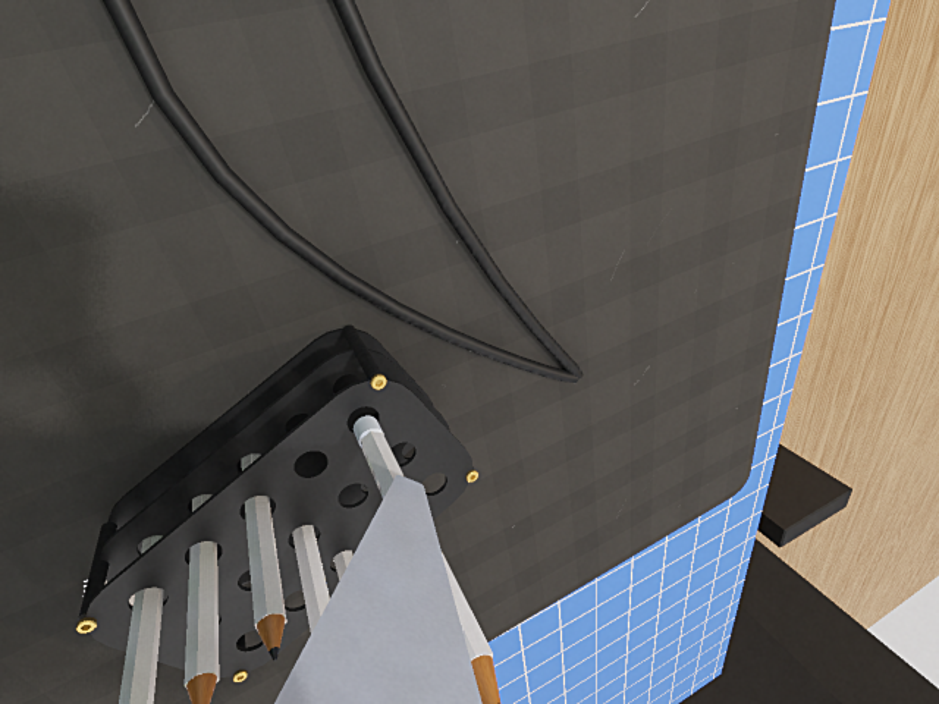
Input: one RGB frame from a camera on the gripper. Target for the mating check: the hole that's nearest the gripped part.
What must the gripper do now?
It's lined up and straight, so push it straight in.
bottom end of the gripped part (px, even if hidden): [364, 424]
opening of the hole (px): [363, 420]
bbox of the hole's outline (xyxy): [347, 406, 379, 434]
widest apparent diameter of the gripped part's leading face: 19 px
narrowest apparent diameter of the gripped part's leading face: 15 px
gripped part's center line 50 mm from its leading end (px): [415, 536]
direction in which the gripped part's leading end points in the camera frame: [-0.42, -0.42, 0.80]
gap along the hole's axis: 3 mm
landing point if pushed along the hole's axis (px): [362, 420]
